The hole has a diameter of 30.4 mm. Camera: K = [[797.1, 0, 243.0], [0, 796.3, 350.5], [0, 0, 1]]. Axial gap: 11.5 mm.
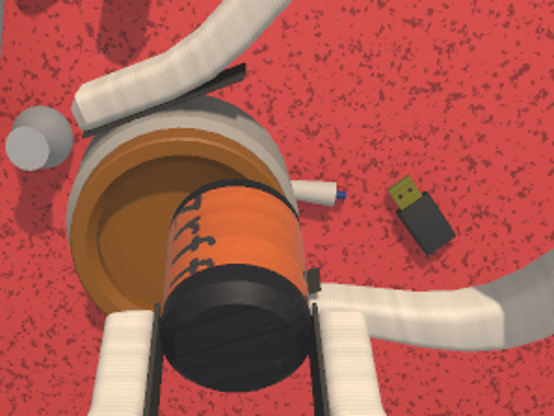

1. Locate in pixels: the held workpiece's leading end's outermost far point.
(236, 269)
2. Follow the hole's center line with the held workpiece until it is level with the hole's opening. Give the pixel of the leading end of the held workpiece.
(232, 200)
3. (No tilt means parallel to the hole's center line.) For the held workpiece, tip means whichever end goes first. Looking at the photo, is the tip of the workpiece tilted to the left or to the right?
To the right.
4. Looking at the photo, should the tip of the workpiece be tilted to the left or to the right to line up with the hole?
To the left.
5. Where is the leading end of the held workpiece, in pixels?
(235, 228)
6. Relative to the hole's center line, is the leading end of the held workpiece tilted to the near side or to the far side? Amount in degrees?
Near side, 11.4 degrees
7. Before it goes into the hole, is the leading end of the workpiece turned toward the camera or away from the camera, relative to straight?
toward
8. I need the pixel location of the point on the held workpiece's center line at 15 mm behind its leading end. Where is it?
(235, 288)
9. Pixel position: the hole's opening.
(183, 248)
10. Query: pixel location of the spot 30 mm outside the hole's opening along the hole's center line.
(181, 338)
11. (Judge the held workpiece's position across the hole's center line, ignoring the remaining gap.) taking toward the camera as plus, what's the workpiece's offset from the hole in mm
+9 mm
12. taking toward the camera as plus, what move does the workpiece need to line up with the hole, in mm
-9 mm
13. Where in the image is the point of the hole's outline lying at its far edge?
(188, 323)
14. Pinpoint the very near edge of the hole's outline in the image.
(178, 165)
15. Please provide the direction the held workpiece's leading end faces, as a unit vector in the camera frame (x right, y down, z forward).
[-0.01, -0.69, 0.72]
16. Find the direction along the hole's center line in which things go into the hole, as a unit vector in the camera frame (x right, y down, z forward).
[-0.06, -0.54, 0.84]
